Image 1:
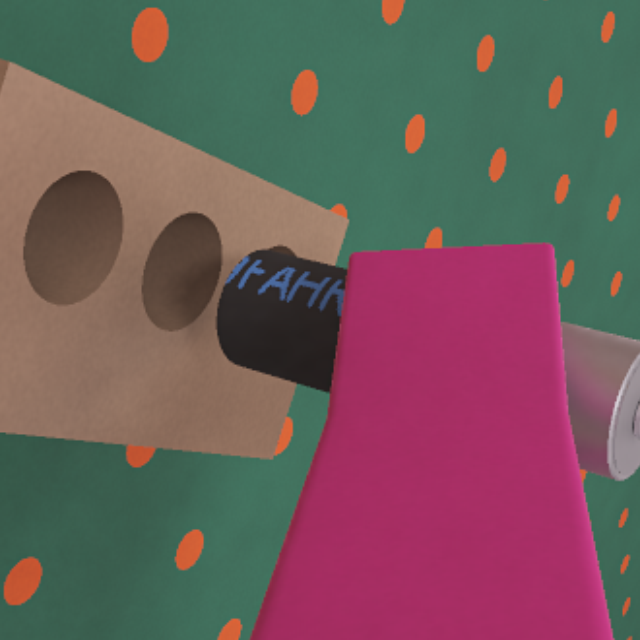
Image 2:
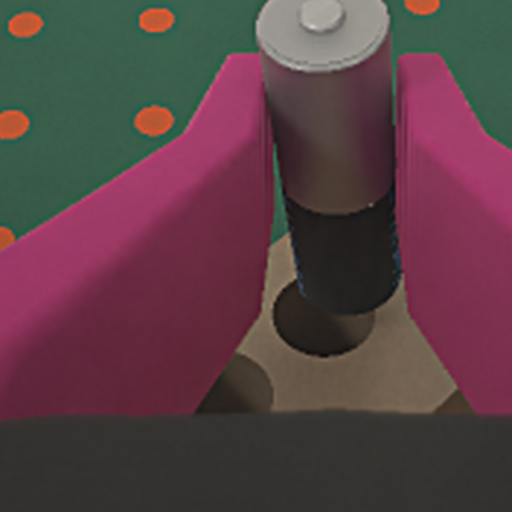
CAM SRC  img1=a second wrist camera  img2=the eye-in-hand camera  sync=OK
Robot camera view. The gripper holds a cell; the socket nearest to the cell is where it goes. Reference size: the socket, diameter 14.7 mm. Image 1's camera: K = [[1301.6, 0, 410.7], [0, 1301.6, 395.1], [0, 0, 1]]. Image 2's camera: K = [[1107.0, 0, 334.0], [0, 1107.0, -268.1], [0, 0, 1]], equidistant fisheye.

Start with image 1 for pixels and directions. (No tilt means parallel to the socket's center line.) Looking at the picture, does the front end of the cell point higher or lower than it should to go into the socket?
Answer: lower
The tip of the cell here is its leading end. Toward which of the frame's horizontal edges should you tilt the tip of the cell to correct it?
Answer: Toward the top edge
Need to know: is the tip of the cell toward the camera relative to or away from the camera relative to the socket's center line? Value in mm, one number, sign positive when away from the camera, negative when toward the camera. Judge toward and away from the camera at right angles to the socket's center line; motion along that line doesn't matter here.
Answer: 3.5
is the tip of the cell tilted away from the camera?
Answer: yes
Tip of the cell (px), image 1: x=252, y=307
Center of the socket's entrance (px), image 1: x=183, y=272
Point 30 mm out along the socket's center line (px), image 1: x=395, y=342
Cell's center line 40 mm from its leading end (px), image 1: x=552, y=389
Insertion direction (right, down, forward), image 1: [-0.85, -0.30, 0.43]
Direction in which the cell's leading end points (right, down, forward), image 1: [-0.84, -0.25, 0.47]
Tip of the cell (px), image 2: x=349, y=274
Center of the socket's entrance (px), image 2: x=324, y=313
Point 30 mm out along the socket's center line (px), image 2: x=322, y=191
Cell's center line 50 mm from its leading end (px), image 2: x=322, y=20
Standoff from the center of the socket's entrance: 8.6 mm
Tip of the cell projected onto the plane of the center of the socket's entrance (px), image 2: x=348, y=305
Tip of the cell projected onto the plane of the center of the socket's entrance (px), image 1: x=196, y=288
